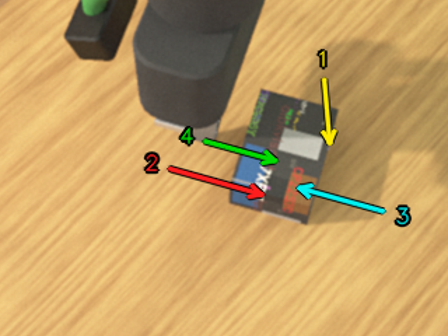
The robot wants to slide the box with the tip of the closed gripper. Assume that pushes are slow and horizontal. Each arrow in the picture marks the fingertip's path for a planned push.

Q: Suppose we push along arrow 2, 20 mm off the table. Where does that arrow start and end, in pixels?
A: From (170, 168) to (261, 194)

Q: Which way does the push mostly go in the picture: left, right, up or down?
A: right

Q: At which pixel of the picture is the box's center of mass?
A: (283, 156)

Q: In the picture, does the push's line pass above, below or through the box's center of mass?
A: Below it

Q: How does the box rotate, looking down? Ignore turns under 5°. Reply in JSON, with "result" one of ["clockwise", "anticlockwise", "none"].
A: {"result": "anticlockwise"}
